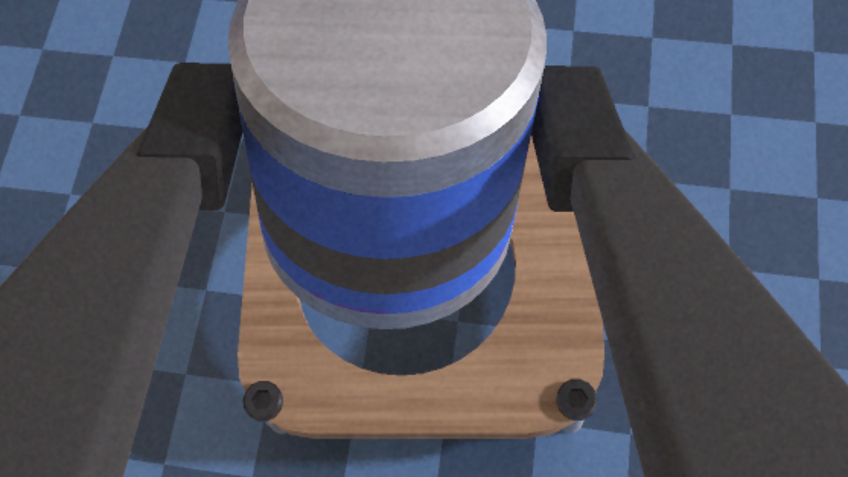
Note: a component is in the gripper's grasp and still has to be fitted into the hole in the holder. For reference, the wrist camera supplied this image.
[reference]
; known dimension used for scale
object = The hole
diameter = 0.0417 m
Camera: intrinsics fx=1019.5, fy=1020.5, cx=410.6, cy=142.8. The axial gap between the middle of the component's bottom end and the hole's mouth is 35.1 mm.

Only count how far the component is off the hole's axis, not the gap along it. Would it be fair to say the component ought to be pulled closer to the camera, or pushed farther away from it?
pushed

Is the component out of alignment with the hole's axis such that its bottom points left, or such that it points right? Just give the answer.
Left

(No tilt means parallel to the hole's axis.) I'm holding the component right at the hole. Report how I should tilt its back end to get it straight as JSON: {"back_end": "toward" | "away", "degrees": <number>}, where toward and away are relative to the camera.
{"back_end": "toward", "degrees": 9}

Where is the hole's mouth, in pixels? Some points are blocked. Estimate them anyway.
(403, 263)

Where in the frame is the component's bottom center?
(386, 221)

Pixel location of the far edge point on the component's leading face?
(362, 135)

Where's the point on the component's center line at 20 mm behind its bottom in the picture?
(387, 144)

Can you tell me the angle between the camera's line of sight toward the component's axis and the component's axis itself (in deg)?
32

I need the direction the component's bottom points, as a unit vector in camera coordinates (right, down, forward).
[-0.02, 0.59, 0.81]

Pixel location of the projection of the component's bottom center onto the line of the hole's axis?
(385, 190)

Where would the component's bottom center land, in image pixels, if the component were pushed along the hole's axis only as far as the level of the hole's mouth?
(404, 290)

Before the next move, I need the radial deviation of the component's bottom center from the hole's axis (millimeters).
5.2
